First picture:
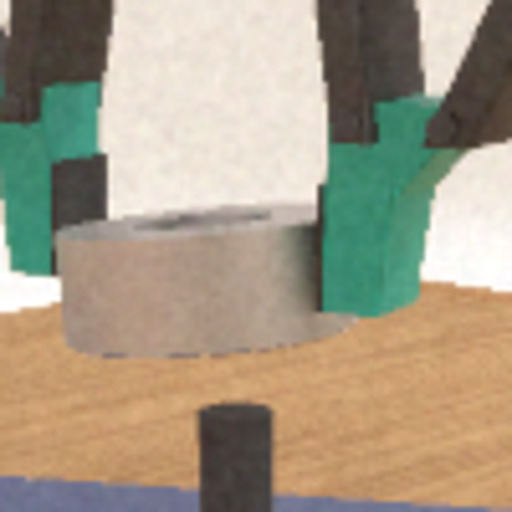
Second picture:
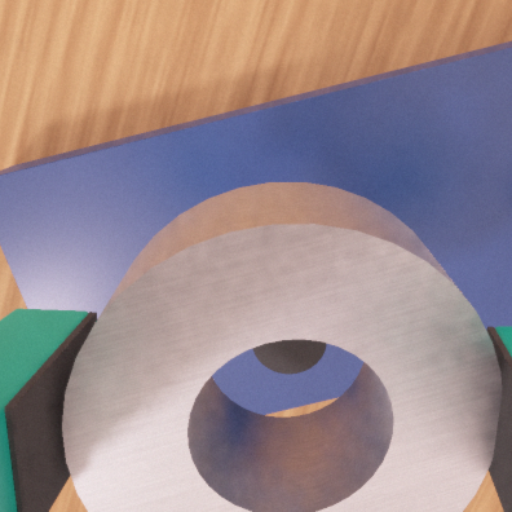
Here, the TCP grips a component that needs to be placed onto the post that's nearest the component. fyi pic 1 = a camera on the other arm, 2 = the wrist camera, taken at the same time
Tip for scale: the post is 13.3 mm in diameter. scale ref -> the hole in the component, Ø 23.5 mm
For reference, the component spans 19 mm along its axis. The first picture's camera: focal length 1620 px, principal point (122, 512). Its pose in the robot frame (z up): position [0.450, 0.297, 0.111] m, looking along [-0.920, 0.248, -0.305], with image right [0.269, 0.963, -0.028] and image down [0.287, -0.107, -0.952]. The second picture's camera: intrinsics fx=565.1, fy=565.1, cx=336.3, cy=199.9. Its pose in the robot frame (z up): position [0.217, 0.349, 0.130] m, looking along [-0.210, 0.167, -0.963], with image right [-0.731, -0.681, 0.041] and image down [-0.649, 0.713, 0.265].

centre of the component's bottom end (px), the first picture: (210, 330)
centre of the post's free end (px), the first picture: (235, 411)
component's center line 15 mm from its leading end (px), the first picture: (203, 242)
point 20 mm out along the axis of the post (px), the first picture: (234, 299)
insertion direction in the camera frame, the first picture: [0.03, 0.95, 0.30]
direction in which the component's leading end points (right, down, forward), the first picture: [0.09, 0.96, 0.26]
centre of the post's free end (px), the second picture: (289, 340)
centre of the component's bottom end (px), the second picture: (287, 347)
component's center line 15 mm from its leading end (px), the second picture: (291, 411)
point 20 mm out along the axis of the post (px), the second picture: (283, 411)
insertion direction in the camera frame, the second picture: [-0.04, -0.27, 0.96]
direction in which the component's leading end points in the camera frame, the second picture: [-0.12, -0.27, 0.96]
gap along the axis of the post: 15.9 mm
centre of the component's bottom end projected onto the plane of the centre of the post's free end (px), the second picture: (291, 300)
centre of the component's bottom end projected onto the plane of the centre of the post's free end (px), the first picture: (211, 421)

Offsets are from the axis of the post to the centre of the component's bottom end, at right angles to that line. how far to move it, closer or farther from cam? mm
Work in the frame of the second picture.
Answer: farther, 7.8 mm

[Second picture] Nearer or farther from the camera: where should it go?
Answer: farther

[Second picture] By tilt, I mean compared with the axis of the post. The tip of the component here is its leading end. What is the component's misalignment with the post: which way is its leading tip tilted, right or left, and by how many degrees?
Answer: Left, 4 degrees

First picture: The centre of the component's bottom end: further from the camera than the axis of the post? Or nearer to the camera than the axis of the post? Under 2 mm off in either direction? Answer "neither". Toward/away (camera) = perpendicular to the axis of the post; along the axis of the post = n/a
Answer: nearer
